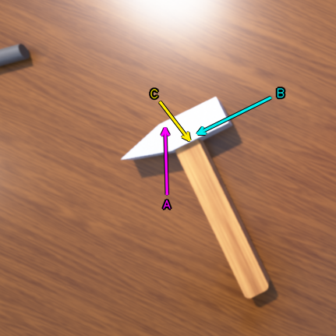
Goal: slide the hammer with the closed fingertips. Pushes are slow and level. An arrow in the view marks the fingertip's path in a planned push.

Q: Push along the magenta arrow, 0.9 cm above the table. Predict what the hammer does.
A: It slides, and turns clockwise by about 35° (seen from above).

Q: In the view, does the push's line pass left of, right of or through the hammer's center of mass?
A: Left of it

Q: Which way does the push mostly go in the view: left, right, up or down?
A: up

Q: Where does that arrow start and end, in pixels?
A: From (167, 194) to (165, 128)
